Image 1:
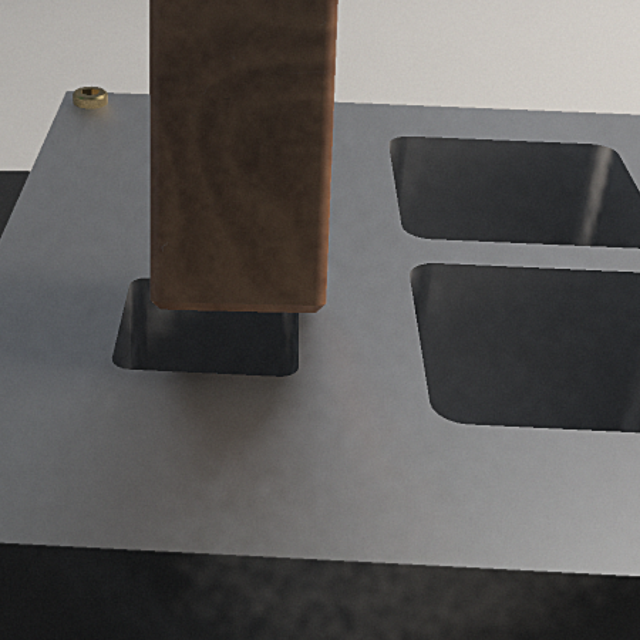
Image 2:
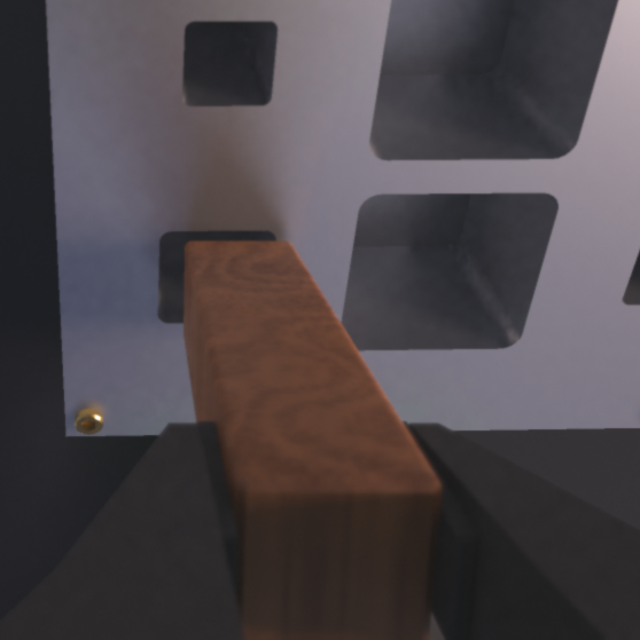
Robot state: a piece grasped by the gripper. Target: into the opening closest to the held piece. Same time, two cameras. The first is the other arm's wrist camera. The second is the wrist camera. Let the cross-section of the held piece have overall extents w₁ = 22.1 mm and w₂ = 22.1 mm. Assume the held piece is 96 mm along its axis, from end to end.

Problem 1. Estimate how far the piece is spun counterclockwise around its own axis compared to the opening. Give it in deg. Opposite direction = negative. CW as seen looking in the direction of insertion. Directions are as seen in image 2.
0
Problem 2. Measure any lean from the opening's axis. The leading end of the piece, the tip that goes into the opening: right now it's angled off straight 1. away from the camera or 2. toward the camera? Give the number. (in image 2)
1
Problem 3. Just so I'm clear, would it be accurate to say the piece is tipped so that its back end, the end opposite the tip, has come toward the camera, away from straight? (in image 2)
Yes
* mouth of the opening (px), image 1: (209,324)
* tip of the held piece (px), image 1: (240,296)
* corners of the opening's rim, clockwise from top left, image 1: (131,276), (298,284), (298,377), (109,368)
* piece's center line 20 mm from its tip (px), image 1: (243,143)
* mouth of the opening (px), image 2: (215,278)
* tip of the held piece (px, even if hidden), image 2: (236,290)
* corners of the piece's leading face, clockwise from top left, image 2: (190,244), (286,244), (282,335), (188,335)
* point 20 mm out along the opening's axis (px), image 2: (226,339)
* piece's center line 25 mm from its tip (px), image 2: (252,334)
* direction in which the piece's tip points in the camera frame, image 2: [0.00, -0.22, 0.97]
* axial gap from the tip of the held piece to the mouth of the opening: 4.5 mm
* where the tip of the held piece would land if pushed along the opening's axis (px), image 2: (234,277)
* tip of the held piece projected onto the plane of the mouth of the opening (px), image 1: (239,324)
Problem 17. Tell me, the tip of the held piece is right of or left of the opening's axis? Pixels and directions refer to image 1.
right
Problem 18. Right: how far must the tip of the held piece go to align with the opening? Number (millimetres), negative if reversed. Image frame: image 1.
-4.0
